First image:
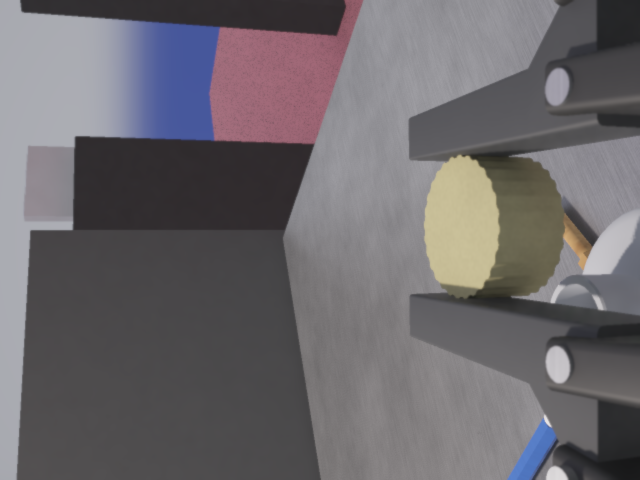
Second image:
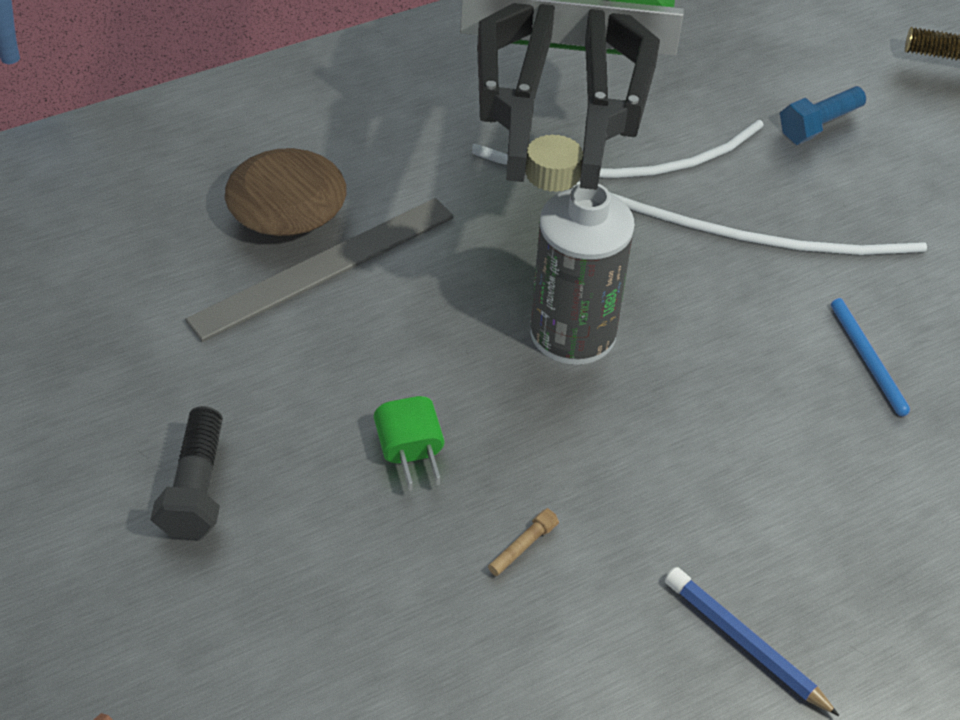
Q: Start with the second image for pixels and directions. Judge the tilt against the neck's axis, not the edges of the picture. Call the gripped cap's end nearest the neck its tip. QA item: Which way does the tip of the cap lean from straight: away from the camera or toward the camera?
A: The tip leans 5° toward the camera.

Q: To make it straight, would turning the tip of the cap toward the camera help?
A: No

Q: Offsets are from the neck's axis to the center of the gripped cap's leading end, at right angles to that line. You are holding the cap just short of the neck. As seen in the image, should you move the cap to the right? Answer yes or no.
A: Yes
